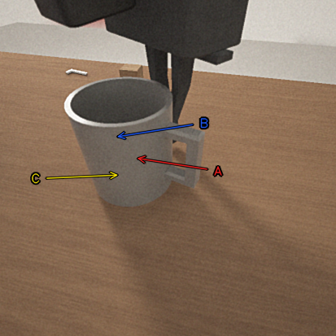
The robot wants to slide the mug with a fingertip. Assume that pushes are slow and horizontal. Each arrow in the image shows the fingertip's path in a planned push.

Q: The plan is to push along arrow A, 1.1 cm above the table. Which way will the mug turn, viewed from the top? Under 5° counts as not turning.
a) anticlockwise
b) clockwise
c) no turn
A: a
